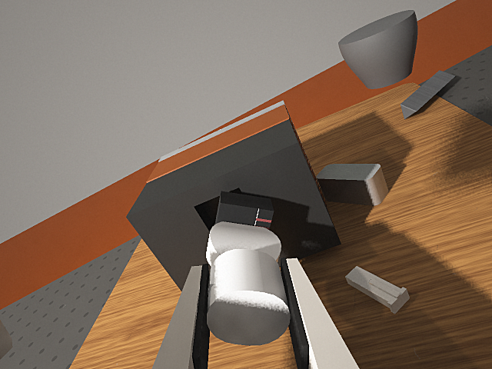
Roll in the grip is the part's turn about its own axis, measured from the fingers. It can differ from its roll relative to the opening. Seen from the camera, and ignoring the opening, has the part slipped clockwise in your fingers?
Yes

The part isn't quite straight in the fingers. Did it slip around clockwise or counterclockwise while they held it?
It slipped around clockwise, 14 degrees.

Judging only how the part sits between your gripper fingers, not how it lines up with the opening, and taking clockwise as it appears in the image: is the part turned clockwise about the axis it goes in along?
Yes

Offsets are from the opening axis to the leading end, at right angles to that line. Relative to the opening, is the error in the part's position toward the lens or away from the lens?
Toward the lens

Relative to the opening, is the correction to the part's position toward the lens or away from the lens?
Away from the lens

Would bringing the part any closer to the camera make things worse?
Yes

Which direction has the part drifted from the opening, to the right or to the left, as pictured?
It has drifted to the right.

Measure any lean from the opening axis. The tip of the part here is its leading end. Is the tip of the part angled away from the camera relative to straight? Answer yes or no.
yes

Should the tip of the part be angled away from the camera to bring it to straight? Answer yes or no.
no

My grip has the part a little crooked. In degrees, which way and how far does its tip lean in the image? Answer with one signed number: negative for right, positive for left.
3°
